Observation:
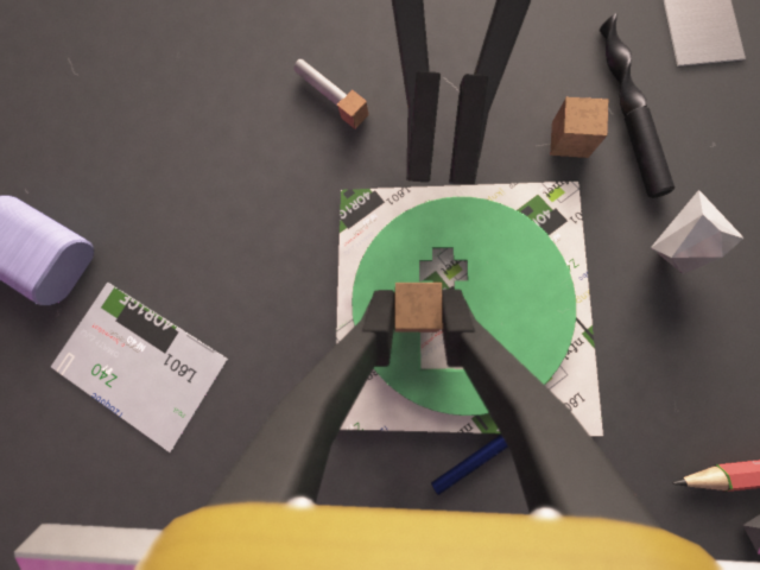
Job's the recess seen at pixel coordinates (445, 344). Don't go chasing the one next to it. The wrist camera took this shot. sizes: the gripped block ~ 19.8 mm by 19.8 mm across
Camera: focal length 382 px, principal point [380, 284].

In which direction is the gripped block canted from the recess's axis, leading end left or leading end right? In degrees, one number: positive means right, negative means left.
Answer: -4

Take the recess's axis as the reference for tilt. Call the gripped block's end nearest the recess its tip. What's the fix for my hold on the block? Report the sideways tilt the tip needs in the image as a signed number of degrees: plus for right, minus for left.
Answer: 4°

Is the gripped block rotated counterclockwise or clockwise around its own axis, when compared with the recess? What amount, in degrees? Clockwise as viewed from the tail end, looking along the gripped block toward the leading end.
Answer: 0°

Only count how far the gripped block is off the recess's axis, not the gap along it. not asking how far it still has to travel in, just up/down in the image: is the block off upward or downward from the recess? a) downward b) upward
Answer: b

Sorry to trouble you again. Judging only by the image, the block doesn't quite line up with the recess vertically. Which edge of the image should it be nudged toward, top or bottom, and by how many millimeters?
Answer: Bottom, 15.4 mm

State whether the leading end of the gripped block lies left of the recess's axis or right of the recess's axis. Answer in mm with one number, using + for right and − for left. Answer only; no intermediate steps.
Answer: -13.6

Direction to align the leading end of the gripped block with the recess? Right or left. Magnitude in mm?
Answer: Right, 13.6 mm

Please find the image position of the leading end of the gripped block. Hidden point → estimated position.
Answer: [415, 311]

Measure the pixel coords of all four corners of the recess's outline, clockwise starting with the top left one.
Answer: [420, 319], [469, 319], [470, 369], [420, 368]

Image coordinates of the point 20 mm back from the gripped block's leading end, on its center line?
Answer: [418, 305]

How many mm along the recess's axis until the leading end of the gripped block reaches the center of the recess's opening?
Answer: Hard to tell from nearly end-on: roughly 0 to 5 mm. A side view would settle it.

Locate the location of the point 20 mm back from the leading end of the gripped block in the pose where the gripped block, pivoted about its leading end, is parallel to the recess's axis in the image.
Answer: [415, 305]

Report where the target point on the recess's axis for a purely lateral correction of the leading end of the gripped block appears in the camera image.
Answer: [445, 343]

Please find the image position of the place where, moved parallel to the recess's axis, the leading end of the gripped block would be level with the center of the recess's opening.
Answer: [415, 312]
